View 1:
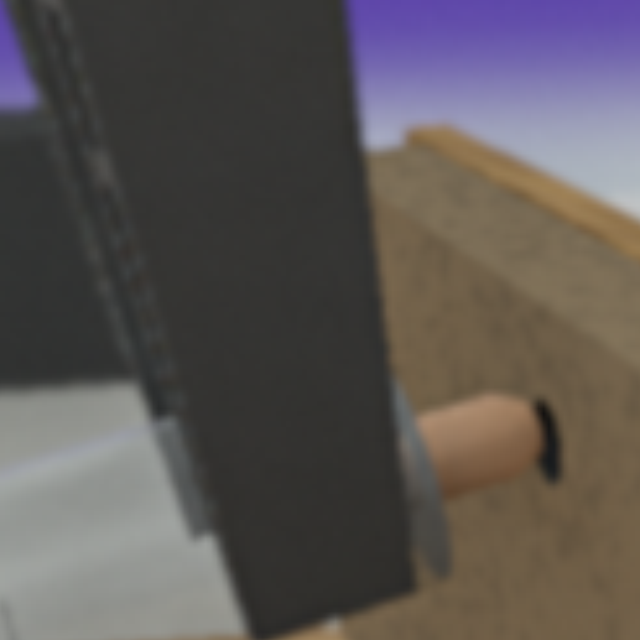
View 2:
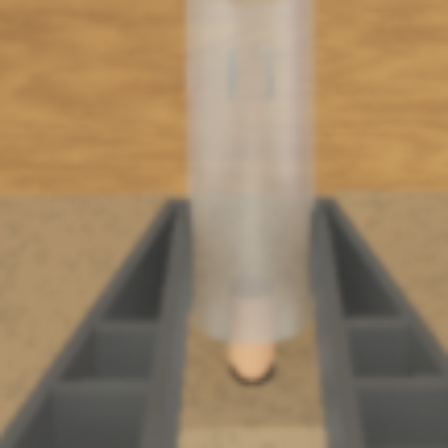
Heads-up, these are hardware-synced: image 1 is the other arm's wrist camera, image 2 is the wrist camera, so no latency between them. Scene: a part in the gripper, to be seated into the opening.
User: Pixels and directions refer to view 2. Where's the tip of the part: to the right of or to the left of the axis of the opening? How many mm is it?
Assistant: Left, 0.1 mm
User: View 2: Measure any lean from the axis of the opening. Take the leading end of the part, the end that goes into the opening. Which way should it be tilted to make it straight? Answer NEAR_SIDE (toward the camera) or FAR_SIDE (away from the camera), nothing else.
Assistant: FAR_SIDE
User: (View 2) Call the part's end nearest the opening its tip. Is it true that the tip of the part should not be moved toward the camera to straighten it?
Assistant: Yes
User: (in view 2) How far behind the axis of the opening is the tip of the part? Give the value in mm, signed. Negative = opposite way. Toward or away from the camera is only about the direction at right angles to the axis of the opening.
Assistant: -1.1
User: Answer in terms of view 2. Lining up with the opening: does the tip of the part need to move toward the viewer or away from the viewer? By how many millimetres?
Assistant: Away, 1.1 mm
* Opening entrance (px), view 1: [546, 442]
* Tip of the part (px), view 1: [531, 426]
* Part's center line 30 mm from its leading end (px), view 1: [48, 586]
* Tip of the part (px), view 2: [251, 370]
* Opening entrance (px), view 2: [252, 369]
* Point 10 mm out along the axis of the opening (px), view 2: [252, 303]
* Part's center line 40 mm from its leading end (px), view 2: [250, 49]
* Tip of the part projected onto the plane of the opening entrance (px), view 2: [252, 376]
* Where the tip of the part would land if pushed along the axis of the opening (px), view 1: [546, 424]
